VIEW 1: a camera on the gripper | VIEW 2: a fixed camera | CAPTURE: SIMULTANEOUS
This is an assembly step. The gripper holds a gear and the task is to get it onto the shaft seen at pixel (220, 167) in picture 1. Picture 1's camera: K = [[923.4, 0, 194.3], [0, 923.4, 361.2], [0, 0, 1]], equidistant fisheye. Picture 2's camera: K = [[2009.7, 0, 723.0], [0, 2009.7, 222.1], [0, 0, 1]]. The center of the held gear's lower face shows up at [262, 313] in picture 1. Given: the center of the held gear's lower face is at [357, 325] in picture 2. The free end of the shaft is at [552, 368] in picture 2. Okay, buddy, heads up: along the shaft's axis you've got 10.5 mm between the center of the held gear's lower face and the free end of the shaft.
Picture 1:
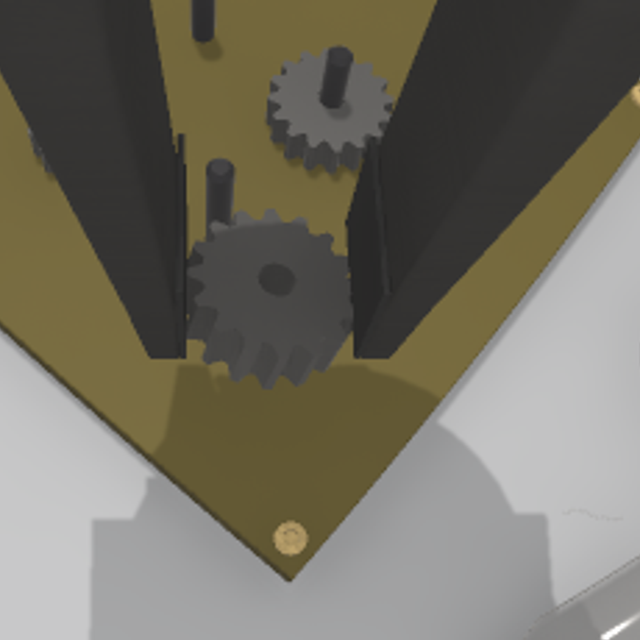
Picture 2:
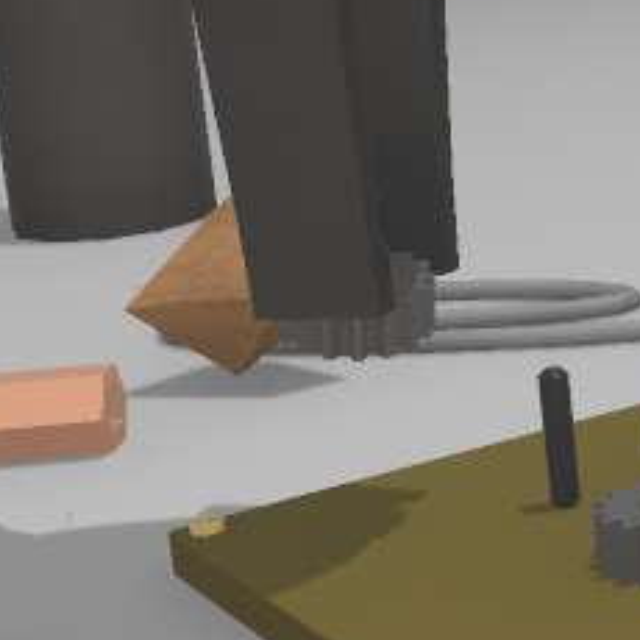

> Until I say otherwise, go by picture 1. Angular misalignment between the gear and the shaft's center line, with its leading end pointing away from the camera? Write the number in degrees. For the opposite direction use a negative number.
-11.5

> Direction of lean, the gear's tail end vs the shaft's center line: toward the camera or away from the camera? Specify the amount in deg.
11.5 deg away
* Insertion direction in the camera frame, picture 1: [0.01, 0.33, 0.94]

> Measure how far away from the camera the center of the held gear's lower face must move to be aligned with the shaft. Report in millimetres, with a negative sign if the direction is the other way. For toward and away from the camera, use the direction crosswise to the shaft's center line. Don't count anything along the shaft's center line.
33

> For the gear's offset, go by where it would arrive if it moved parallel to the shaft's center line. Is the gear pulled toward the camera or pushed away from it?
pulled

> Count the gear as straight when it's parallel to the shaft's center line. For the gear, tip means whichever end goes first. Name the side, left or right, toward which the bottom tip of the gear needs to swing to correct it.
right

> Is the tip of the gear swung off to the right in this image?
No.
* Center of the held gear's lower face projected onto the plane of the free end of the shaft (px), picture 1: [258, 336]
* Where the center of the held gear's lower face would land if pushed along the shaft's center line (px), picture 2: [364, 381]
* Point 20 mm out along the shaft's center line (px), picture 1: [222, 106]
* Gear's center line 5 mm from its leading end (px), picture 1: [269, 296]

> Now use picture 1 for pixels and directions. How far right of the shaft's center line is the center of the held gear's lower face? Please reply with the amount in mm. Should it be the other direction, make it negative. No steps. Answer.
9
